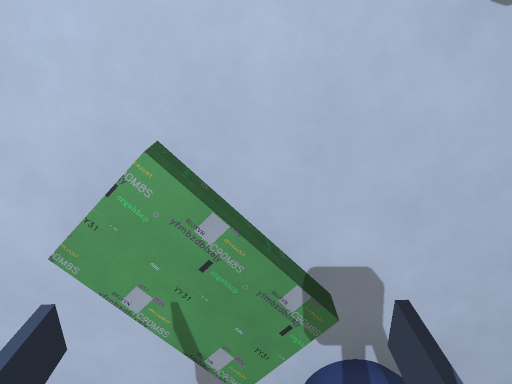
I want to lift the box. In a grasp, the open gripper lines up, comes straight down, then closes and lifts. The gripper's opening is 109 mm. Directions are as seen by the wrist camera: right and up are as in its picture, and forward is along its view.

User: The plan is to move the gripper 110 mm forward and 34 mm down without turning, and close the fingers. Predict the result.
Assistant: A finger hits the box on the way in.
